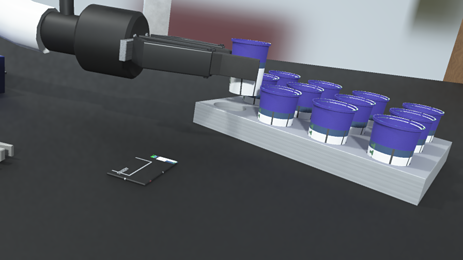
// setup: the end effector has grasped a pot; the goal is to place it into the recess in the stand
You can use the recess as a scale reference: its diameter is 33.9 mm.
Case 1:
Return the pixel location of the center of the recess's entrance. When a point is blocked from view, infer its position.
(229, 106)
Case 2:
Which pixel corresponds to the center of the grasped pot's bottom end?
(244, 92)
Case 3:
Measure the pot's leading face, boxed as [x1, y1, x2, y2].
[229, 89, 259, 95]
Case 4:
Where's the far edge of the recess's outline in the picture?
(230, 102)
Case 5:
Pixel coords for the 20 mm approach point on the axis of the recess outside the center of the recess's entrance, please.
(233, 87)
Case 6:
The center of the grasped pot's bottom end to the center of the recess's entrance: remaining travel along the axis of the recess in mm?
16.9 mm
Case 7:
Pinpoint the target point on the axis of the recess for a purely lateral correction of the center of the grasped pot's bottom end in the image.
(232, 90)
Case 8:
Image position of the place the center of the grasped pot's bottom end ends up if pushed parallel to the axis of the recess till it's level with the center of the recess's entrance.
(241, 108)
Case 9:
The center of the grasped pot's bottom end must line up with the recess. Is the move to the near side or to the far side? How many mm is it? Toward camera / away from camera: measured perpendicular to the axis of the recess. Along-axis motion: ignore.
Hard to tell from this view: somewhere between 6.0 mm to the near side and 13.0 mm to the far side. A closer look or another angle would help.
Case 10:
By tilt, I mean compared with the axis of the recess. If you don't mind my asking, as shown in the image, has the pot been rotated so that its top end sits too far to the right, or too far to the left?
Its top end sits 2° too far to the left.
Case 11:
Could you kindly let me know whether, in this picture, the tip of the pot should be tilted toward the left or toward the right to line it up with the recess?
The tip should be tilted toward the left.
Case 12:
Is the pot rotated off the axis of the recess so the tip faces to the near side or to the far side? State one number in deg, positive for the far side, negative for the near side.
-1
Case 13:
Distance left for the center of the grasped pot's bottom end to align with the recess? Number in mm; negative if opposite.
+12.0
